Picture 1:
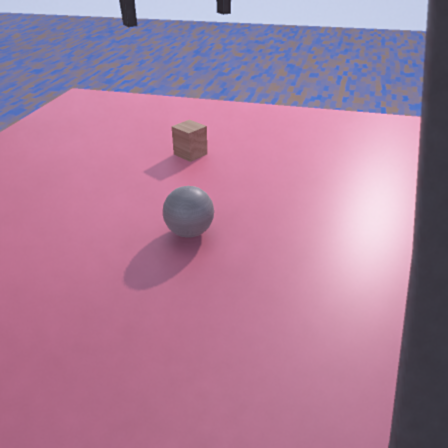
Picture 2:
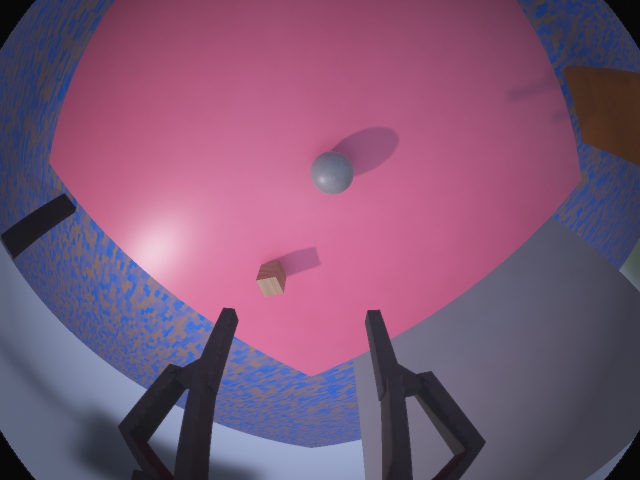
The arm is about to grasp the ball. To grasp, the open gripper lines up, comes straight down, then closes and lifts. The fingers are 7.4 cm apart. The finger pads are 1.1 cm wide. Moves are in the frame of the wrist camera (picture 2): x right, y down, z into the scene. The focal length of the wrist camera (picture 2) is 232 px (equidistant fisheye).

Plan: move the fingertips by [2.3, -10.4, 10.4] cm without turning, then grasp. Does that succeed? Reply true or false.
true
